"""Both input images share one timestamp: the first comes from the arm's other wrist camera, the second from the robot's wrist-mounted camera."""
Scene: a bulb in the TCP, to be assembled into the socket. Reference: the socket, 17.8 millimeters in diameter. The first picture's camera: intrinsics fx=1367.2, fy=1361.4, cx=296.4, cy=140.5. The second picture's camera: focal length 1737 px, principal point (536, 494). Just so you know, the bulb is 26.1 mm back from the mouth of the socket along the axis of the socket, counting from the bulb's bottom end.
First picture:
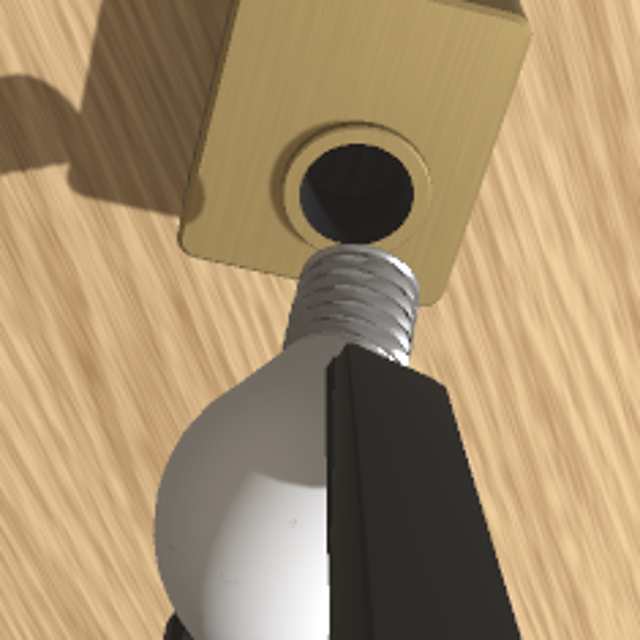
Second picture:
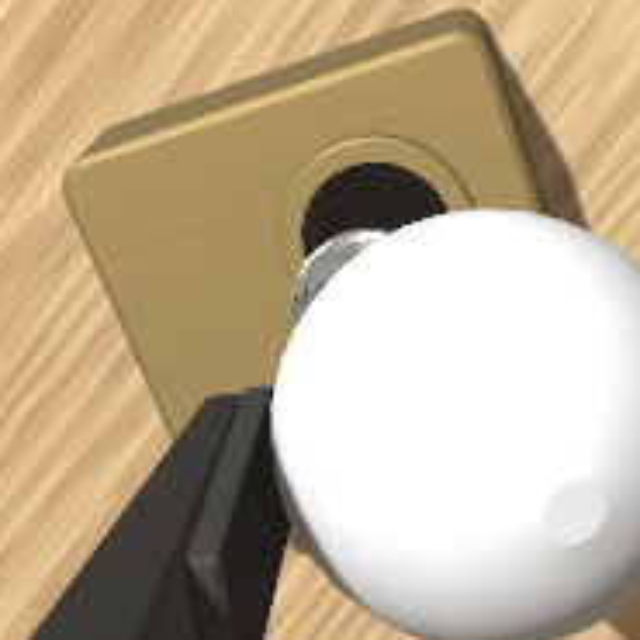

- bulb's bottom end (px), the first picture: (360, 282)
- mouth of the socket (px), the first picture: (356, 195)
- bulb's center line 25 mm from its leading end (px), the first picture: (330, 430)
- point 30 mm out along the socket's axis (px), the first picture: (363, 296)
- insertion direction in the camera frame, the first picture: [0.01, -0.42, 0.91]
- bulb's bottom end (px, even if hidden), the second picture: (365, 305)
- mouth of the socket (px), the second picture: (377, 237)
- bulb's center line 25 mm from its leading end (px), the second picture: (441, 381)
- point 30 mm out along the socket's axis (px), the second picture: (360, 316)
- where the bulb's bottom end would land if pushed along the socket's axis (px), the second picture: (379, 238)
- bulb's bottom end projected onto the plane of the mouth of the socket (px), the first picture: (355, 195)
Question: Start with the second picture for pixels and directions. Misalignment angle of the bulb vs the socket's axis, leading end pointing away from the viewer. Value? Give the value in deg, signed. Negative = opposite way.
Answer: 5
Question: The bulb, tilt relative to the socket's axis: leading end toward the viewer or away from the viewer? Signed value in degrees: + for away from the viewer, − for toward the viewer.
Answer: 5
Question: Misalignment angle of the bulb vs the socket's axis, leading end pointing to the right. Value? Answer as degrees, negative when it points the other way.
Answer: -19
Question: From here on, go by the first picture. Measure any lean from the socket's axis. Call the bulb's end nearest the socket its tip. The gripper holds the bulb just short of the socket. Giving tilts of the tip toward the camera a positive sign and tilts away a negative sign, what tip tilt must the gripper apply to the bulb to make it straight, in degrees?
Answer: -16°
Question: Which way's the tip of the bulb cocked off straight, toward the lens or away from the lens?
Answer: Toward
